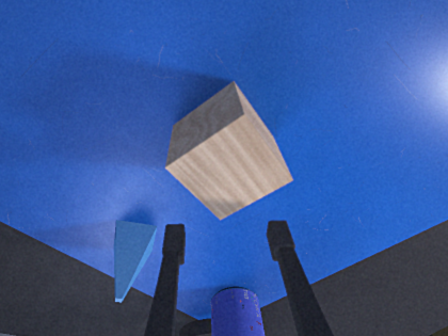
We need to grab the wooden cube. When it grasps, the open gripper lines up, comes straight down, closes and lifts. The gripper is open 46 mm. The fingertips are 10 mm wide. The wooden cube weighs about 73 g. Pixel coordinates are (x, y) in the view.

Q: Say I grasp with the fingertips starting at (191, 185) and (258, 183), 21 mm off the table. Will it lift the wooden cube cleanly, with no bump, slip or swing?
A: No.
